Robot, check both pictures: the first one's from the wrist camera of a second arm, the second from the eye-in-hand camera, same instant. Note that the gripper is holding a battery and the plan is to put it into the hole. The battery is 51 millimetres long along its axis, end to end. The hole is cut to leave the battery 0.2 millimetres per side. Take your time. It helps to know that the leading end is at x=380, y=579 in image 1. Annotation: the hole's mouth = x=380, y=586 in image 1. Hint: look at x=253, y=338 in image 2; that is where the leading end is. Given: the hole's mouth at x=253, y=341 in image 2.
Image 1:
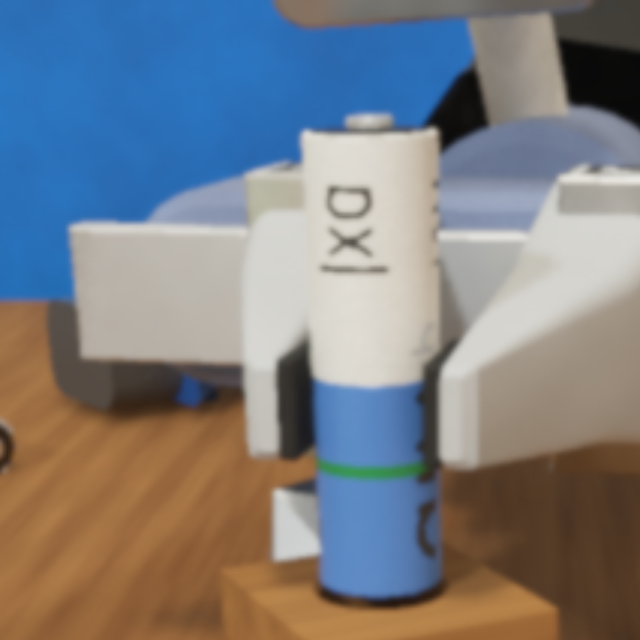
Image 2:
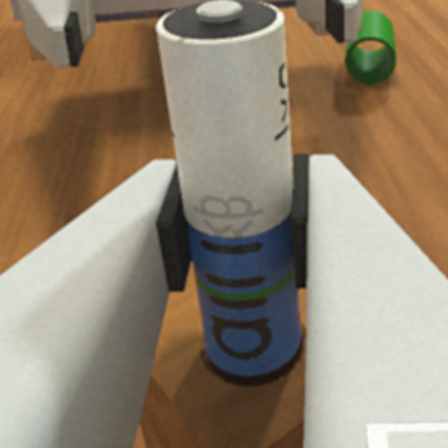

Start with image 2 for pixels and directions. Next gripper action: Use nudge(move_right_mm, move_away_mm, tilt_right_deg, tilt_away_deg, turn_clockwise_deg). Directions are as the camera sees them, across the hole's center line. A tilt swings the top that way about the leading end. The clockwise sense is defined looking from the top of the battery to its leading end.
nudge(0.0, 0.2, 0, 0, 0)

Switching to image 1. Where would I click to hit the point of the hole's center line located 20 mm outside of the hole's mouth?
x=377, y=420

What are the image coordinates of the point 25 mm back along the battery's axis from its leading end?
x=375, y=367

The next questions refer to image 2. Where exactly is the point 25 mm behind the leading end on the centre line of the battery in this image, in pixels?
x=239, y=200

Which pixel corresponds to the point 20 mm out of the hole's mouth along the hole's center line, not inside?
x=242, y=235

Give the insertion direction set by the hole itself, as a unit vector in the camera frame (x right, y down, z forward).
[0.04, 0.88, 0.47]

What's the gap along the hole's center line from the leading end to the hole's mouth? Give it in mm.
0.9 mm

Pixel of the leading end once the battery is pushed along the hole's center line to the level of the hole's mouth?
x=253, y=342

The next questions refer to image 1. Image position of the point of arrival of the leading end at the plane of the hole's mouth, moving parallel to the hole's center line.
x=381, y=586

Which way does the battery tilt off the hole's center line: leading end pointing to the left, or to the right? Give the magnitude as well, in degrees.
0°
